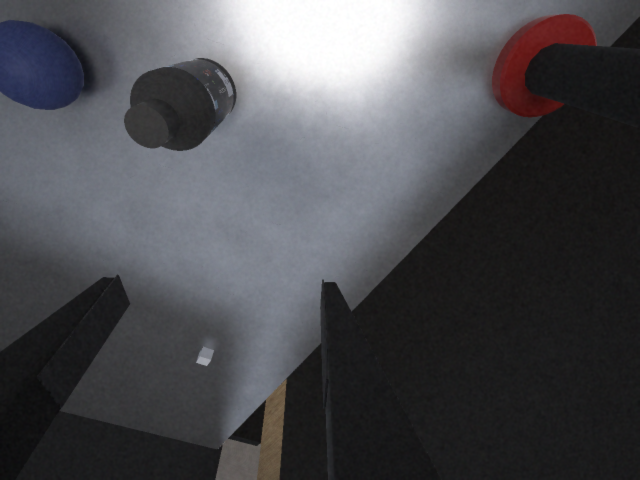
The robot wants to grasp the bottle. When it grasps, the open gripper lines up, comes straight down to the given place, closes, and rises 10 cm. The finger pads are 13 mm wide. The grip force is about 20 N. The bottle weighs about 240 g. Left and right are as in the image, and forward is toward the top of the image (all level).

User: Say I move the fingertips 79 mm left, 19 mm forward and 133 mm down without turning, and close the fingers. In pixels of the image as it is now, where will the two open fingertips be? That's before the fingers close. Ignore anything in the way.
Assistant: (91, 126) and (194, 130)

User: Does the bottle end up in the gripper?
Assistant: No.

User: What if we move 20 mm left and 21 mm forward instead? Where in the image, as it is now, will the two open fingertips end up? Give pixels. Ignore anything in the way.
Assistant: (29, 237) and (253, 243)

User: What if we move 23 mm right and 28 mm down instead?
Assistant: (214, 241) and (373, 245)

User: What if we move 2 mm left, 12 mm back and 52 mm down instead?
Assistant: (180, 234) and (314, 238)
